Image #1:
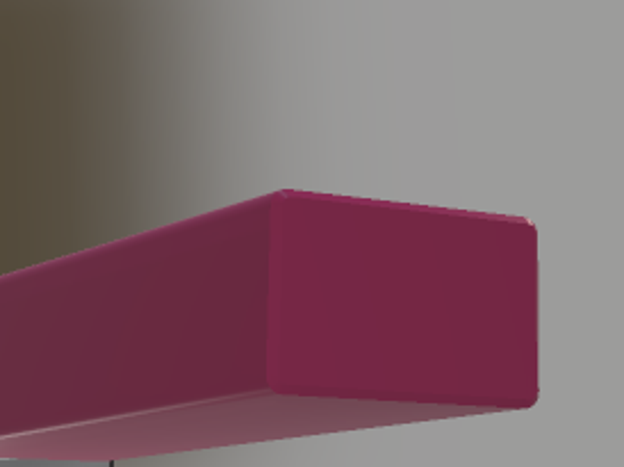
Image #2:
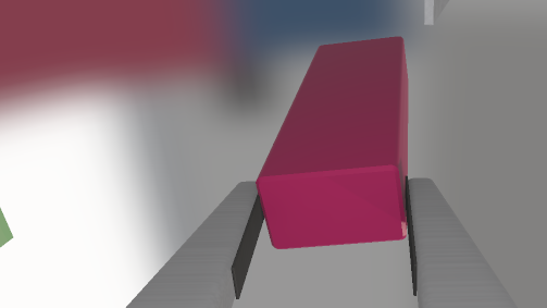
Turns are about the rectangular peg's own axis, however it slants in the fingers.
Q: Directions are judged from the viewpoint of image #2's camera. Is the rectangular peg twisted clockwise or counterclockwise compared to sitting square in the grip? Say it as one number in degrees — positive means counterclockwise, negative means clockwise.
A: 6
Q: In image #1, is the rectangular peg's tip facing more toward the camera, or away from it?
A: toward
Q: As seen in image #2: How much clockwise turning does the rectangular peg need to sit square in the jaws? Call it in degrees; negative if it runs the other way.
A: 6
